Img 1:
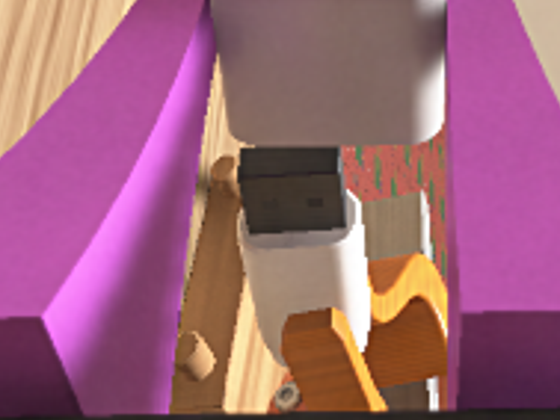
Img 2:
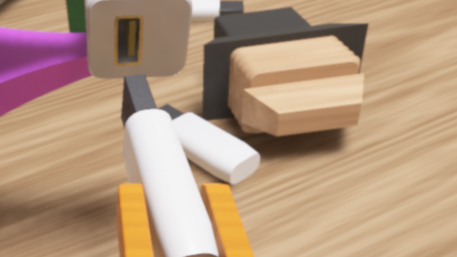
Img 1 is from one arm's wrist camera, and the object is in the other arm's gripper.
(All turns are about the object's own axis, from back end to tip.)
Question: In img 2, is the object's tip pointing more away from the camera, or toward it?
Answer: Away
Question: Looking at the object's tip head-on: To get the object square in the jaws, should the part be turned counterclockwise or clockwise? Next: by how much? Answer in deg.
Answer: 0°
